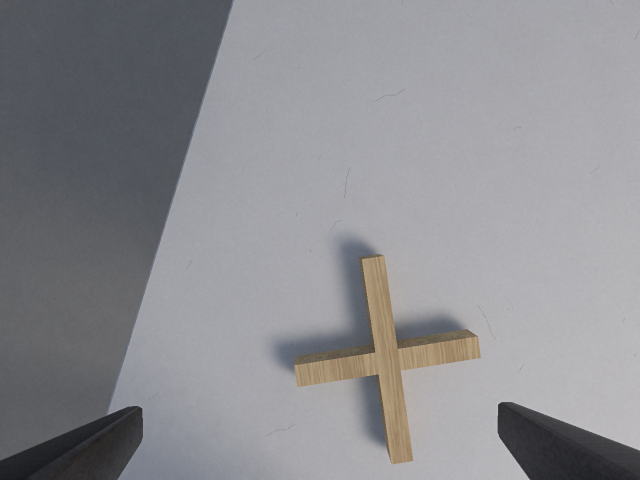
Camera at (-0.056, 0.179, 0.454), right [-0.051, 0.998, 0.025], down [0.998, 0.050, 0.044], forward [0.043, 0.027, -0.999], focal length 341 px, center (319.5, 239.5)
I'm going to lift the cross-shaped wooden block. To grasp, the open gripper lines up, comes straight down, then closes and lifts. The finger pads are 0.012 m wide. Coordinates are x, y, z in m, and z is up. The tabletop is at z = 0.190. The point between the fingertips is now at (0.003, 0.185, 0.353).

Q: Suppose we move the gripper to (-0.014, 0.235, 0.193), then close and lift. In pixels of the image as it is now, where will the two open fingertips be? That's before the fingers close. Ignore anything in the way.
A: (310, 283) and (449, 283)

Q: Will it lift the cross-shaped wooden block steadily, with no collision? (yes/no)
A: yes
